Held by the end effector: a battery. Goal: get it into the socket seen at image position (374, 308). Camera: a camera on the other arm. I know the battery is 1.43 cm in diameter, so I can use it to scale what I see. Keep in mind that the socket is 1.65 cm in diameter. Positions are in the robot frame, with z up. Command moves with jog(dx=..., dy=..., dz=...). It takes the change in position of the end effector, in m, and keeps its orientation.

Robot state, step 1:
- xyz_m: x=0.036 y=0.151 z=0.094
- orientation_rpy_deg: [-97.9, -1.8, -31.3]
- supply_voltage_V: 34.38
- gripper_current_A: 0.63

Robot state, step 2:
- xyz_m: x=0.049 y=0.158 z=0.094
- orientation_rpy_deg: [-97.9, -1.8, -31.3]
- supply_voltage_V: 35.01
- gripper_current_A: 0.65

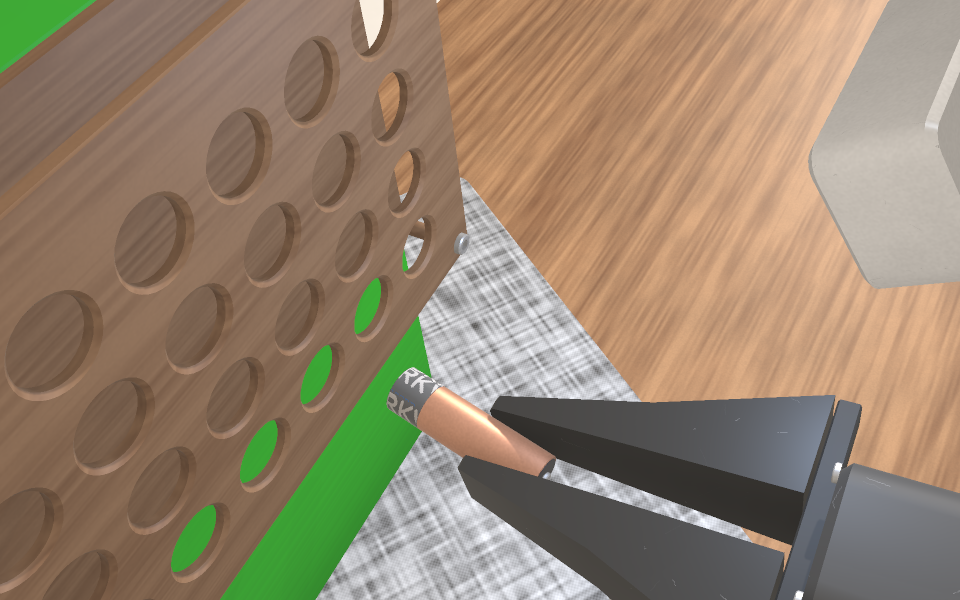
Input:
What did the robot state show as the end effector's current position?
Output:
x=0.049 y=0.158 z=0.094
